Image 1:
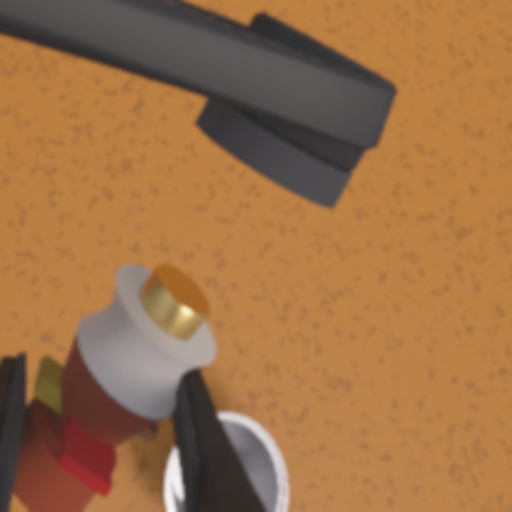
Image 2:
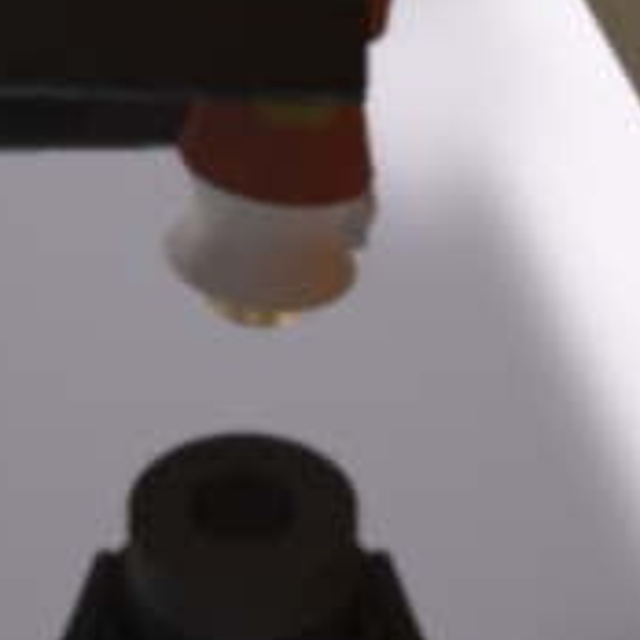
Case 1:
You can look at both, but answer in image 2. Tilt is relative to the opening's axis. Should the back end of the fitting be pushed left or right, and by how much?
Left, 8°

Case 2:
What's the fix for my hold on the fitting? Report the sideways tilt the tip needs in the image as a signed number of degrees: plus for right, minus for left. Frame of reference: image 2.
8°

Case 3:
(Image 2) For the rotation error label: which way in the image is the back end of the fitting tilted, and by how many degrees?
Right, 8°

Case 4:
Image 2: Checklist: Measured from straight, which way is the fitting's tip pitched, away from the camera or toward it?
The tip is pitched 6° away from the camera.

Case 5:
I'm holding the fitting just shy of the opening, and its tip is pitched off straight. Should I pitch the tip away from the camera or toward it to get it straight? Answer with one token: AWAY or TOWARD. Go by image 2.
TOWARD

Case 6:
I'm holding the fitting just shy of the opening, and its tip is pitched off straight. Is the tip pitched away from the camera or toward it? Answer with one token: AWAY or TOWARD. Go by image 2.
AWAY

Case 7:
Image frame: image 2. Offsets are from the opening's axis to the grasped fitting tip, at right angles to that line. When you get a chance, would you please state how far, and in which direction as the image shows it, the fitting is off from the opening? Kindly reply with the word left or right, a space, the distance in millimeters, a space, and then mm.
right 1.2 mm

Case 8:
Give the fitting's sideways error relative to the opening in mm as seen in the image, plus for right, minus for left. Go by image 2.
+1.2 mm

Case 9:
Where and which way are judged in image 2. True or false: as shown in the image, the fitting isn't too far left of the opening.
True

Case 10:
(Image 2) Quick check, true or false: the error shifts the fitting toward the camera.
True

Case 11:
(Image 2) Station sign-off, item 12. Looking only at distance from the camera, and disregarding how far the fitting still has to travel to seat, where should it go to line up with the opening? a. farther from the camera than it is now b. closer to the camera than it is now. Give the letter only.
a

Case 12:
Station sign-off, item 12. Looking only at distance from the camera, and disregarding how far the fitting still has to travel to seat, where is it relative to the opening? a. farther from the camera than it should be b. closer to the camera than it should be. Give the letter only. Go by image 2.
b
